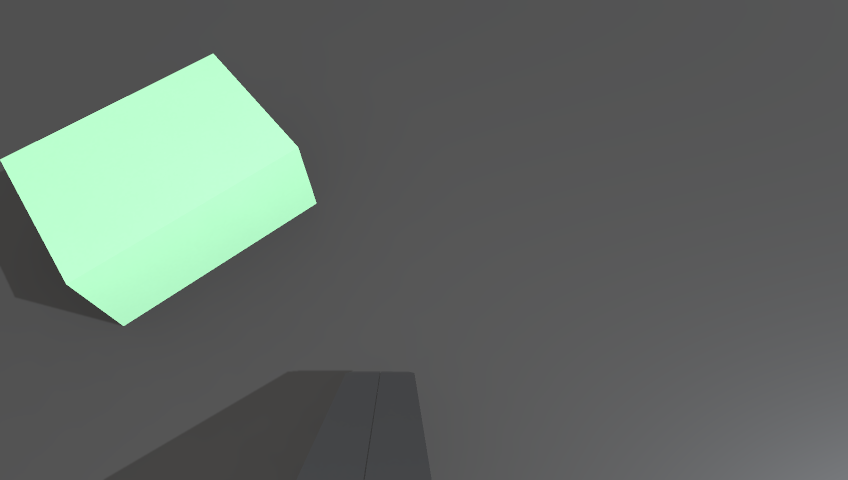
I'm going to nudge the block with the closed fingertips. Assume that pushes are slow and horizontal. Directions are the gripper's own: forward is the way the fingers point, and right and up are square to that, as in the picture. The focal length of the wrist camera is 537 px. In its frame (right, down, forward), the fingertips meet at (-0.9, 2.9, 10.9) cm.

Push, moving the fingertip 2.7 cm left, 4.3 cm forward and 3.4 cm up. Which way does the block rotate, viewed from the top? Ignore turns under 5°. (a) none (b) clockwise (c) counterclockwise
c

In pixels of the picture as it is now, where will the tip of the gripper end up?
(284, 167)

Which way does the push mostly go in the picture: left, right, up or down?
up

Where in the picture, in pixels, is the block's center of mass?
(170, 183)

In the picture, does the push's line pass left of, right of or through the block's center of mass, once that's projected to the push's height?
Right of it

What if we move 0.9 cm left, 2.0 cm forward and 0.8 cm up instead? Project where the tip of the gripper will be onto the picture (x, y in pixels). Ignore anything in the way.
(348, 303)
